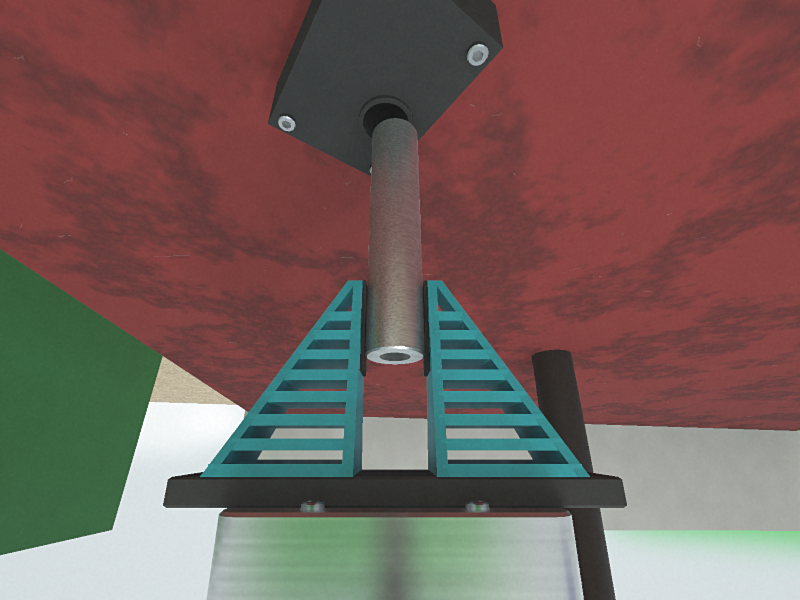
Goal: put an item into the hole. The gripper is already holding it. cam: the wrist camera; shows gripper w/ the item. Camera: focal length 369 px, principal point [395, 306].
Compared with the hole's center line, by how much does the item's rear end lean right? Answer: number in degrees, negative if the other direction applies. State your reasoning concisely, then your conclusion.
Tip at [395, 137]
50 mm back along its center line: [395, 258]
If it were straight, that would be at [392, 256]
The difference has a component of 2.6 px right
At about 3.3 px/mm, that's 2.6 / 3.3 = 0.8 mm
Its rear end leans asin(0.8 / 50) = 1° that way, so its tip points left
So: 1

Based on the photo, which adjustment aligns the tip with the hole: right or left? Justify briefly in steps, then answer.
Tip at [395, 137], hole at [385, 123]
Gap along the axis ≈ 6.4 mm
Pushed straight in, it lands at [395, 125]
Its miss has a component of 9.4 px right
Scale that way ≈ 2.74 px/mm
Offset = 9.4 / 2.74 = 3.4 mm
So: left

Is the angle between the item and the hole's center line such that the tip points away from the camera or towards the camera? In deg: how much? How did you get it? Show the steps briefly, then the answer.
If it were straight, the item would be seen about 40° from end-on
It's seen about 42° from end-on
Its rear end leans 42 - 40 = 2° away from the camera, so its tip points towards the camera
So: towards, 2 deg

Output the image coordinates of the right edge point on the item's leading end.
[417, 138]

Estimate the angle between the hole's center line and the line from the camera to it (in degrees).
39 deg

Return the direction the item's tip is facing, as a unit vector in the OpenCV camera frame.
[0.00, -0.92, 0.40]
